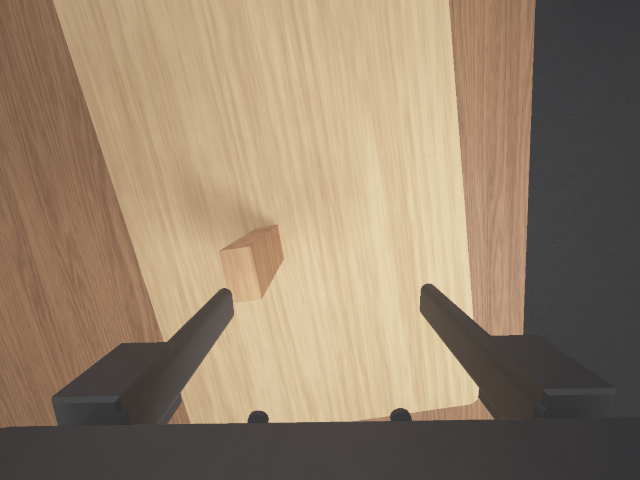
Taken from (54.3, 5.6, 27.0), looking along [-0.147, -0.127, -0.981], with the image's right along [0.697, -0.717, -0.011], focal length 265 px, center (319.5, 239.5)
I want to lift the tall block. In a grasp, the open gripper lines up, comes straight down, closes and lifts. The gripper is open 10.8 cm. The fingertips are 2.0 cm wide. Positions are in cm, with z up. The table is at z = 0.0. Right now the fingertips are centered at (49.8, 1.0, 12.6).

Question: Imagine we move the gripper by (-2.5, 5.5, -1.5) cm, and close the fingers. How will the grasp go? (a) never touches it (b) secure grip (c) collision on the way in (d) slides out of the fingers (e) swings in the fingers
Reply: a

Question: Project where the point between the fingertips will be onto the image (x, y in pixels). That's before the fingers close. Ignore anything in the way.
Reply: (235, 259)

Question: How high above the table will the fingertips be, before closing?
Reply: 11.1 cm

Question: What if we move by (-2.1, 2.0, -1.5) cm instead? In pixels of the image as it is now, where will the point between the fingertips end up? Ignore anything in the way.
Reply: (280, 292)

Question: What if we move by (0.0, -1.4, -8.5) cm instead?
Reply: (335, 271)

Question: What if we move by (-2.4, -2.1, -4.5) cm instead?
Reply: (323, 315)

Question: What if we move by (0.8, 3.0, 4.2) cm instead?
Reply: (287, 283)
